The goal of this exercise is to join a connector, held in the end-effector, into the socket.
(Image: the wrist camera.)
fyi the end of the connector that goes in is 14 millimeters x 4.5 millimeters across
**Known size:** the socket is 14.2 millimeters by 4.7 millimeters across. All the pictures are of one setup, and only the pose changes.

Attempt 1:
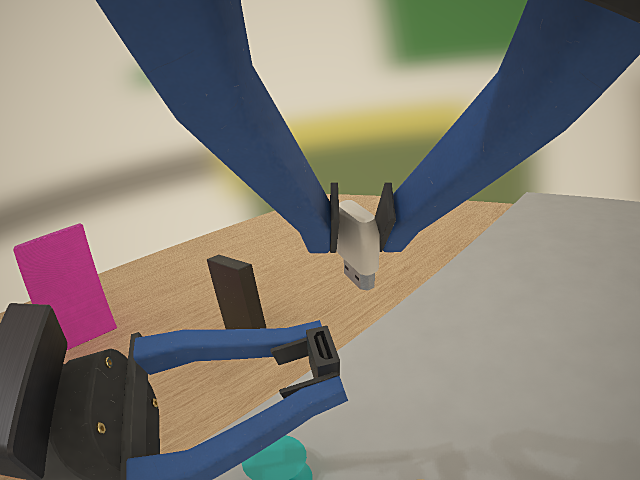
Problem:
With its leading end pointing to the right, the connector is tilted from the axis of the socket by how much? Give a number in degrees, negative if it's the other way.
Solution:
3
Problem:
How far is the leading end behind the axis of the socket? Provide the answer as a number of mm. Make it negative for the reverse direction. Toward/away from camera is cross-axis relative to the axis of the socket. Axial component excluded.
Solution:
8.0

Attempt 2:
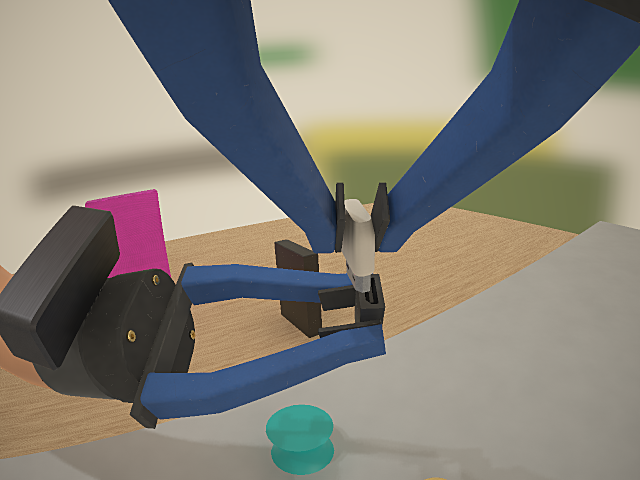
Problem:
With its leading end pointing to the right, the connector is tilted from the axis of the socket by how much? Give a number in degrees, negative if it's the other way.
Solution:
3
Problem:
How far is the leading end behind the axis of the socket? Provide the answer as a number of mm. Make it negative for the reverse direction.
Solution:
-6.4

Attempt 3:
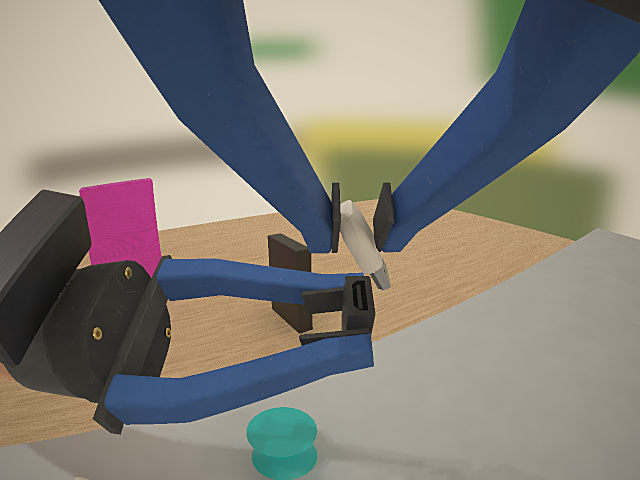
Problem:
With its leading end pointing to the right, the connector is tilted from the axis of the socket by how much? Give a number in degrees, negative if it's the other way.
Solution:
32
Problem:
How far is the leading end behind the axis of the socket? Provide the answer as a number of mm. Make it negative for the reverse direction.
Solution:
4.8

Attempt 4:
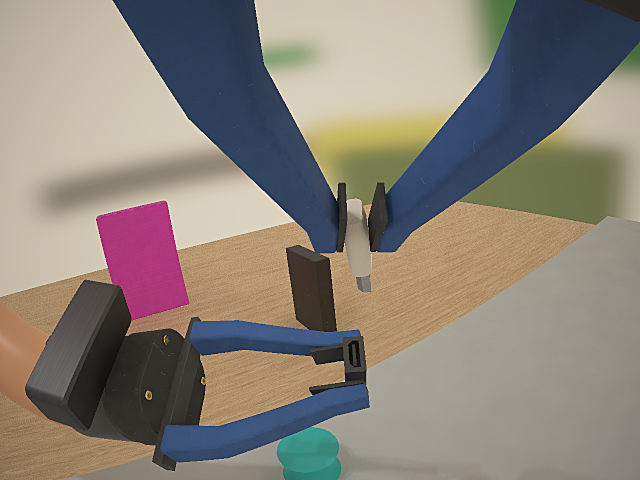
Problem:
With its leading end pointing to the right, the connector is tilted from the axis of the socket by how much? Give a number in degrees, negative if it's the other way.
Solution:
6
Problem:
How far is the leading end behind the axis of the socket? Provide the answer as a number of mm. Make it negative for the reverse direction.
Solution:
2.9

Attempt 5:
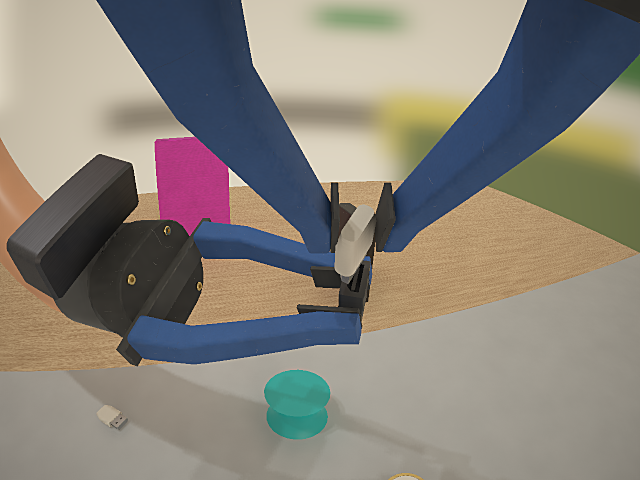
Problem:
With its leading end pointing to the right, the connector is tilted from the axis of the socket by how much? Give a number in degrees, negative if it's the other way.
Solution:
-2
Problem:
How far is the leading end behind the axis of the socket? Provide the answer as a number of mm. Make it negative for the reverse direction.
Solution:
0.3

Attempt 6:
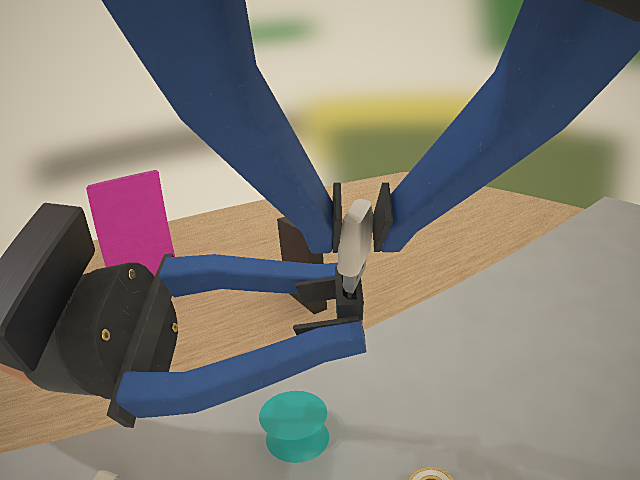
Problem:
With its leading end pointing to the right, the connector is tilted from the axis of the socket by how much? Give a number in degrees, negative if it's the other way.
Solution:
-2
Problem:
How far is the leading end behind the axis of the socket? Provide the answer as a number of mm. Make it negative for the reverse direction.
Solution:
0.6

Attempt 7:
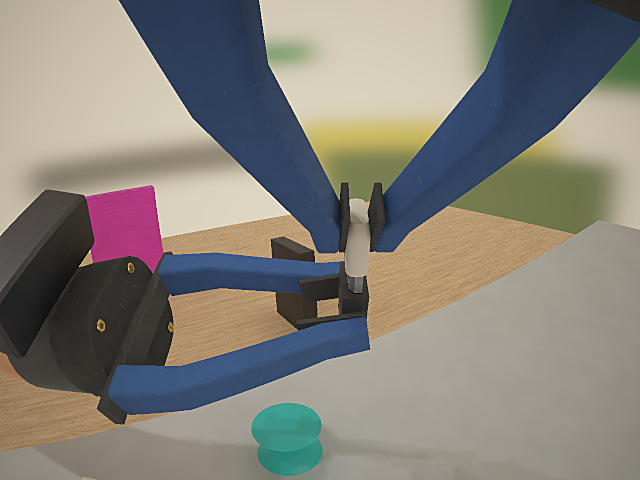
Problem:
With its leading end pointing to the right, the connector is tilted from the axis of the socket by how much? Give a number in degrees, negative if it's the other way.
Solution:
0
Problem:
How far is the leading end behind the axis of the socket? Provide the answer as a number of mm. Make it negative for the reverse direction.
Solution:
0.0

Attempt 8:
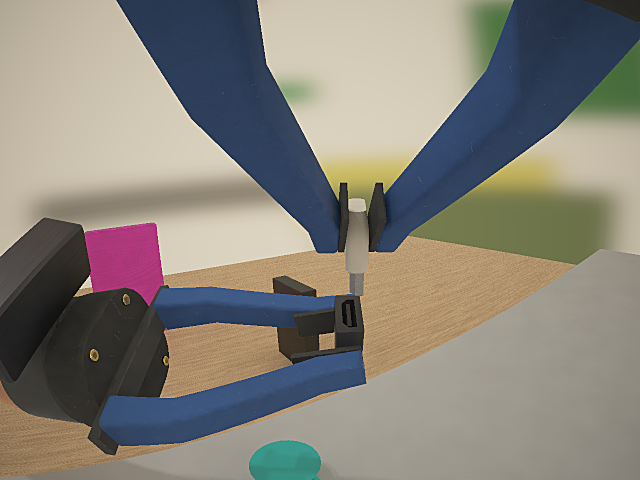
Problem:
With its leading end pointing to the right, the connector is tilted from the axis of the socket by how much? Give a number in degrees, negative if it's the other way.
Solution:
1
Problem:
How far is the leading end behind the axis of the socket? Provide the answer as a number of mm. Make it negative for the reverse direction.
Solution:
4.2
